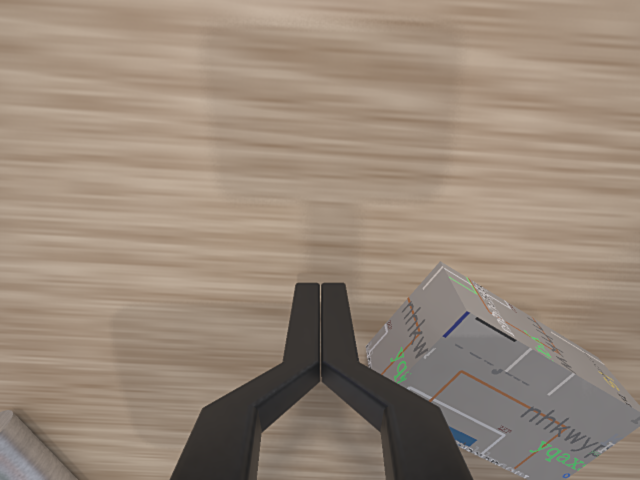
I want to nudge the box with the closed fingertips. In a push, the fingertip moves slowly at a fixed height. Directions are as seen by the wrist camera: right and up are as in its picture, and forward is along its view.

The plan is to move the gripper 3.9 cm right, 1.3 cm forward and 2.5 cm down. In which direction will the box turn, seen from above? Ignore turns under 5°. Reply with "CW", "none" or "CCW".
CCW

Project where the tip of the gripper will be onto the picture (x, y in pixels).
[438, 367]

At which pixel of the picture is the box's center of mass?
[497, 379]
